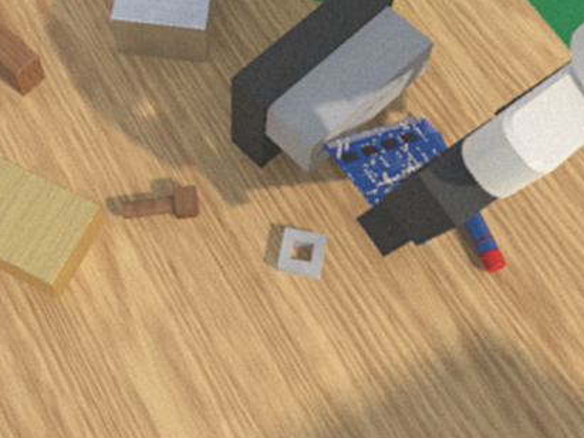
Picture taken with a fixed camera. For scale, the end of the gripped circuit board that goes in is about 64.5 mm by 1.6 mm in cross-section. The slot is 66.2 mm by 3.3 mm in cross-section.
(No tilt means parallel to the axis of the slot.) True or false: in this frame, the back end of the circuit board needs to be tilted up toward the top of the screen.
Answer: True

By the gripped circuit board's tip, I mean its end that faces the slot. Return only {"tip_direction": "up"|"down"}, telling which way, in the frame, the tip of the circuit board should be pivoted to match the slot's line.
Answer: {"tip_direction": "down"}

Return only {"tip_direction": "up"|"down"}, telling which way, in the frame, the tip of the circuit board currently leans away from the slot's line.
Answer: {"tip_direction": "up"}

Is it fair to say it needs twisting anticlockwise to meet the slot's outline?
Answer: Yes

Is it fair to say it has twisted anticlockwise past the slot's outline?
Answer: No

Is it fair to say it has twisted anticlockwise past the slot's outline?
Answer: No

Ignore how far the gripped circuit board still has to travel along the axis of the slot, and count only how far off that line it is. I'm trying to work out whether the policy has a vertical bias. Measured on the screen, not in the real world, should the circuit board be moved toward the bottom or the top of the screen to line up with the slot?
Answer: Top

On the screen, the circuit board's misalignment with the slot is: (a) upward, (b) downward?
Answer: (b) downward

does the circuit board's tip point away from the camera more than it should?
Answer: yes

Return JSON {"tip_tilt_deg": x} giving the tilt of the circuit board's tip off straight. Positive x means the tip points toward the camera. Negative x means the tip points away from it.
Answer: {"tip_tilt_deg": -10}

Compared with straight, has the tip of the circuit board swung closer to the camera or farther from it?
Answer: farther
